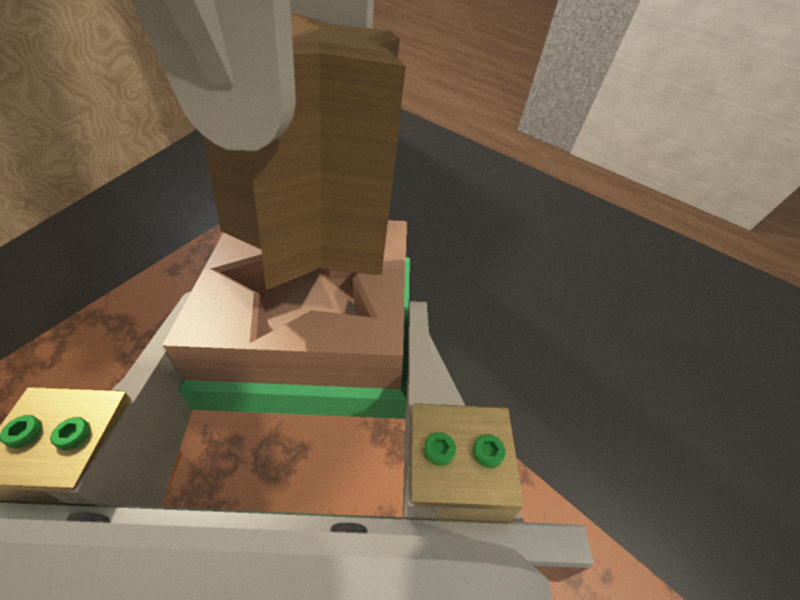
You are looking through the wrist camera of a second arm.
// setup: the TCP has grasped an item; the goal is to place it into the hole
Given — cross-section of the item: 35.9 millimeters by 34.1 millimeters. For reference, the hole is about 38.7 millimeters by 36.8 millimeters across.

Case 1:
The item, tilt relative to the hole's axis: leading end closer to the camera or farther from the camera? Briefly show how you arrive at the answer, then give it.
If it were straight, the item would be seen about 52° from end-on
It's seen about 56° from end-on
Its tail end leans 56 - 52 = 4° farther from the camera, so its leading end points closer to the camera
Answer: closer
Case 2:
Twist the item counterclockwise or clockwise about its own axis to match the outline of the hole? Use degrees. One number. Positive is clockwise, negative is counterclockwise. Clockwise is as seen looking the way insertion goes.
+3
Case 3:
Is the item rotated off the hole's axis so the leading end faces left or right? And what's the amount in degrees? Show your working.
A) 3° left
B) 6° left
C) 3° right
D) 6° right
Leading end at [311, 243]
30 mm back along its center line: [307, 94]
If it were straight, that would be at [288, 99]
The difference has a component of 19.6 px right
At about 6.08 px/mm, that's 19.6 / 6.08 = 3.2 mm
Its tail end leans asin(3.2 / 30) = 6° that way, so its leading end points left
Answer: B
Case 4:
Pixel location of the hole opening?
[304, 273]
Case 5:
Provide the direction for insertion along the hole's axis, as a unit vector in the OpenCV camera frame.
[-0.03, 0.69, 0.72]
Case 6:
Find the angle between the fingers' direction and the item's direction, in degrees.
9°
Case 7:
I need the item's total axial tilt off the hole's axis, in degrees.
7°
